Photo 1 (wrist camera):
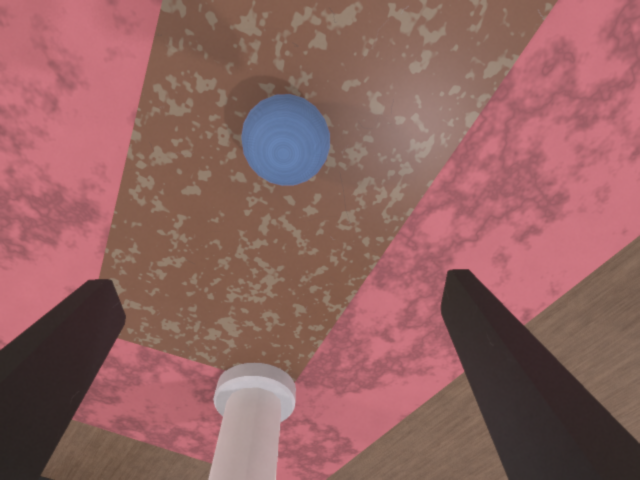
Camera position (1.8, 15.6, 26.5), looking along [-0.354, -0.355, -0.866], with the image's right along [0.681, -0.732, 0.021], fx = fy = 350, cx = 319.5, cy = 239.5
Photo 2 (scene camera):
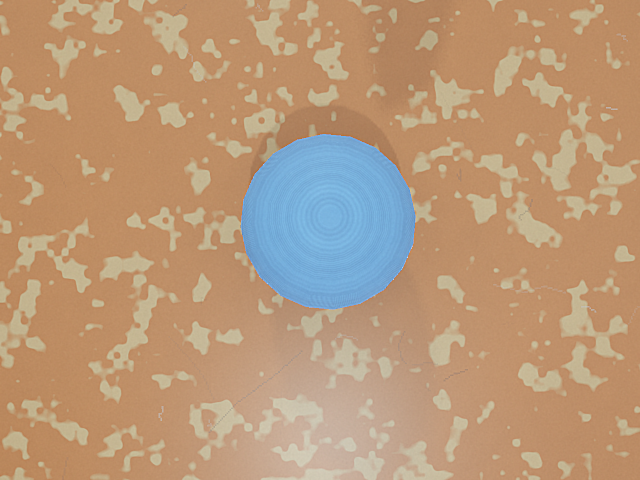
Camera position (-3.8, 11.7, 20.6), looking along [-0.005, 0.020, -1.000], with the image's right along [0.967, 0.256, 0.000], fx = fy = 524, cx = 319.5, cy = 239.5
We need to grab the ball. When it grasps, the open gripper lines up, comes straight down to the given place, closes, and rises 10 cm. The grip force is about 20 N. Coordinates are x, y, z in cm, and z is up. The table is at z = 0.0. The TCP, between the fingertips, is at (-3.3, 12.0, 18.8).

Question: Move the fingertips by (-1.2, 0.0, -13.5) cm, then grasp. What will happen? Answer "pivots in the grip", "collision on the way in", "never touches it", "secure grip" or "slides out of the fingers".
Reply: slides out of the fingers

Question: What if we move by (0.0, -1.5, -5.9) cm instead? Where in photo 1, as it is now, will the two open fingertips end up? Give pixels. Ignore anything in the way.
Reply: (215, 228) and (420, 223)

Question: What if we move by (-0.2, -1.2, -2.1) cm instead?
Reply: (178, 281) and (439, 274)

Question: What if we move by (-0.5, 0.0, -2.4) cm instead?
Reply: (146, 260) and (409, 253)

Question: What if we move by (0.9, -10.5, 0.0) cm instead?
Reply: (393, 432) and (631, 424)

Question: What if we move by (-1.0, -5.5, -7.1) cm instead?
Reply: (274, 277) and (446, 272)

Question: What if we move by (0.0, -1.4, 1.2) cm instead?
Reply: (148, 354) and (490, 344)

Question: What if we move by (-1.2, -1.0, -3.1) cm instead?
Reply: (168, 278) and (408, 271)
